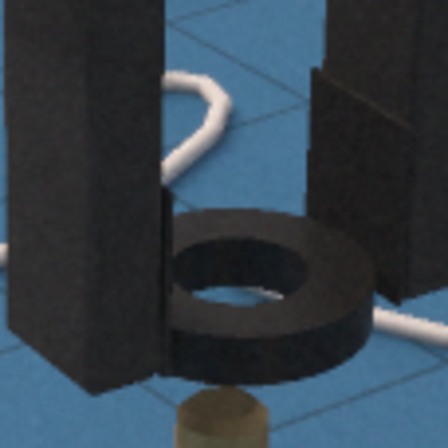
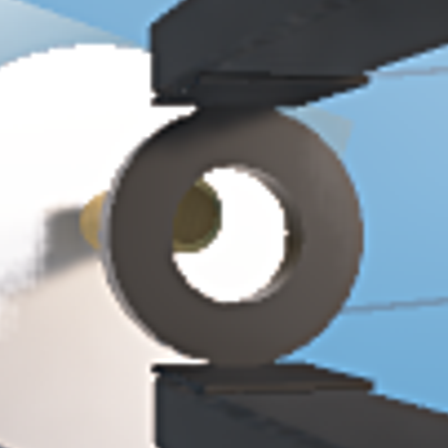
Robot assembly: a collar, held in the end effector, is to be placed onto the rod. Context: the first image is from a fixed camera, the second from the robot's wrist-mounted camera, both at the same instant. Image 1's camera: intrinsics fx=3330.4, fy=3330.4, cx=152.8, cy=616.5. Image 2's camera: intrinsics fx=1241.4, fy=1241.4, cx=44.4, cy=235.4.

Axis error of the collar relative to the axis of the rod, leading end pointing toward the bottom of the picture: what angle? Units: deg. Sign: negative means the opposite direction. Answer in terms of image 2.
0.4
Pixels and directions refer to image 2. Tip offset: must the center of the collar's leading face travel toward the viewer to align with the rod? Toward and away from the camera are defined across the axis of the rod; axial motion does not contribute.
yes
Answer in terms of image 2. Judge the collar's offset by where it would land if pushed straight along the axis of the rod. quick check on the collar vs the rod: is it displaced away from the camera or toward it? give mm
away from the camera, 2.1 mm
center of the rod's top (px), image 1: (223, 402)
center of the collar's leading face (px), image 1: (237, 319)
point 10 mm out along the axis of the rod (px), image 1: (225, 340)
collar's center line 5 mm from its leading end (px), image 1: (238, 288)
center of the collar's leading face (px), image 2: (222, 235)
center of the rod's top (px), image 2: (187, 214)
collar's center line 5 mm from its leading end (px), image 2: (232, 234)
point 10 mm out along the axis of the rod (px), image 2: (205, 212)
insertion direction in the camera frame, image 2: [-0.15, 0.01, 0.99]
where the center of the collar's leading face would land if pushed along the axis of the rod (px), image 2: (201, 236)
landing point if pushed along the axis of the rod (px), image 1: (235, 389)
